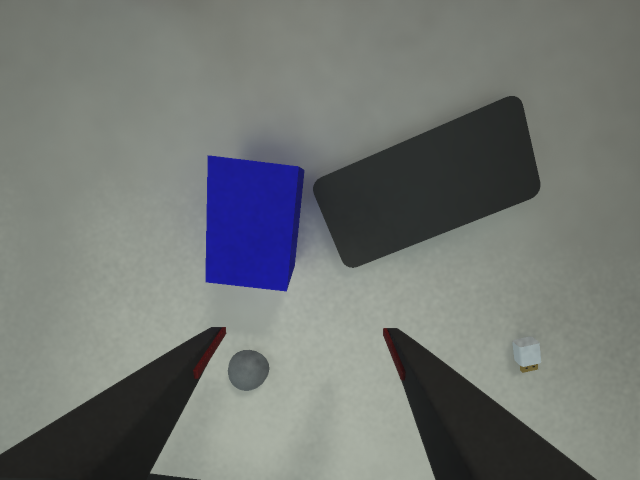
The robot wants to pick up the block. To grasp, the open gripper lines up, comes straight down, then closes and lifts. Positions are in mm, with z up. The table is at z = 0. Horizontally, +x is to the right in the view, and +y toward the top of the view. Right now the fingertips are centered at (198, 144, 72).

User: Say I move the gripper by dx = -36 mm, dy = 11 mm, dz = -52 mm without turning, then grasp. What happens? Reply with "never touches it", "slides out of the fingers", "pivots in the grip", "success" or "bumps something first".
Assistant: slides out of the fingers
